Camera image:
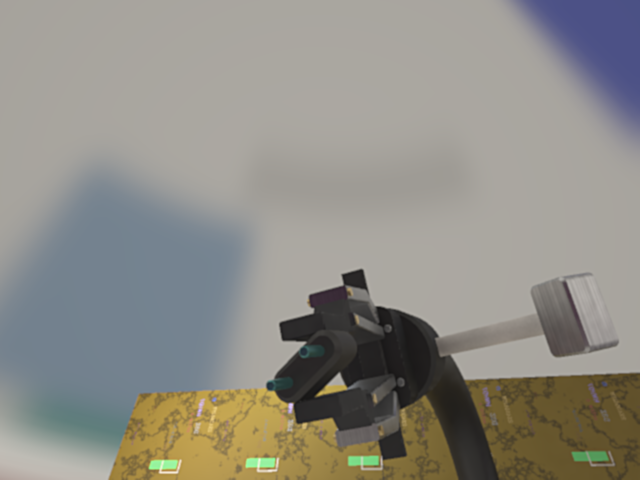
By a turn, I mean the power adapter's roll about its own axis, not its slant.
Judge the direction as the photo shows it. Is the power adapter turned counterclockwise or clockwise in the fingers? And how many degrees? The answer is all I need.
counterclockwise, 30°
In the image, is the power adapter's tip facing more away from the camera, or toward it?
toward
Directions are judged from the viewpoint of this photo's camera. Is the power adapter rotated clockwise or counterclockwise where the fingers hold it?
counterclockwise
